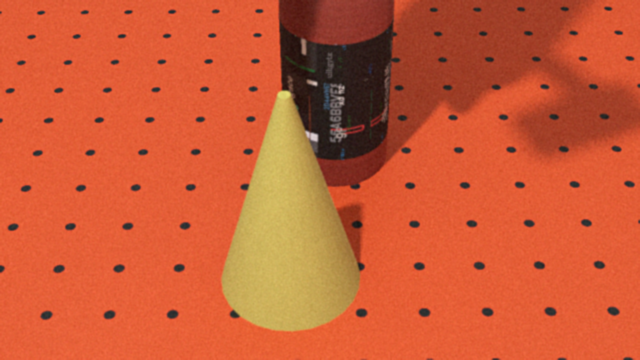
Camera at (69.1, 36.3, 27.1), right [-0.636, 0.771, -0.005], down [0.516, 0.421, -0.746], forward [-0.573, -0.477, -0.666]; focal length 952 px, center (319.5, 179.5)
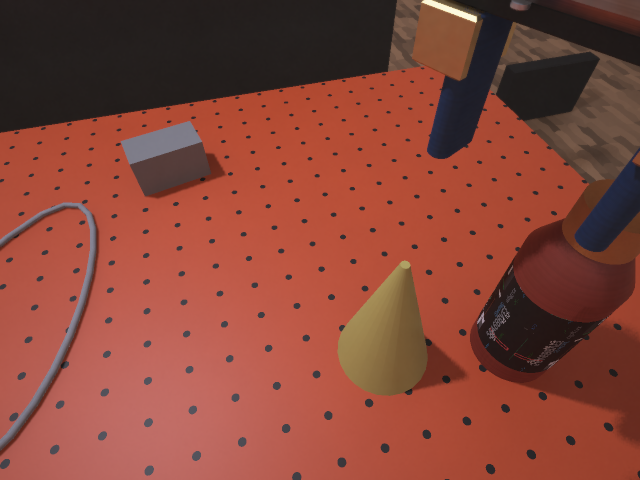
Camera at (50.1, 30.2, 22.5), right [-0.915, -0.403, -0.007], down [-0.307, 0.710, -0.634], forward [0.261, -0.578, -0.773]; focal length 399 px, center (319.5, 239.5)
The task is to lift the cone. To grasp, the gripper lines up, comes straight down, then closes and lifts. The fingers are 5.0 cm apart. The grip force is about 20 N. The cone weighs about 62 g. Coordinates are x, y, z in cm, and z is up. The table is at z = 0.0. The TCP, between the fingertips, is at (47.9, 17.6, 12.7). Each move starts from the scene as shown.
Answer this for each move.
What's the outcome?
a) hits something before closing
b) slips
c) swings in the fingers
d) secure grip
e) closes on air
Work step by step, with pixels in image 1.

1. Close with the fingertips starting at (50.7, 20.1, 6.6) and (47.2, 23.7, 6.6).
Open fingertips: (298, 148) and (445, 139)
Their height above the table: 6.6 cm
Way in: a finger hits the cone at (278, 93).
Answer: a

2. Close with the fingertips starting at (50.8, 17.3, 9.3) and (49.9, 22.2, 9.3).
Open fingertips: (230, 52) and (365, 95)
Their height above the table: 9.3 cm
Way in: clear.
Between the pads: nothing. They close 0.6 cm short of it.
Answer: e

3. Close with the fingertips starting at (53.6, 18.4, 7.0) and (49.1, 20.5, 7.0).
Open fingertips: (200, 160) and (338, 118)
Their height above the table: 7.0 cm
Way in: clear.
The fingers overlap it by 1.6 cm from their tips.
Width at the pads: 1.4 cm
Once gripped, the pads press on it about 15° from head-on.
Weight: about 62 g
Center of mass: (289, 233), 0.0 cm horizontally from the middle of where it's gripped
The pads can hold that.
Answer: d
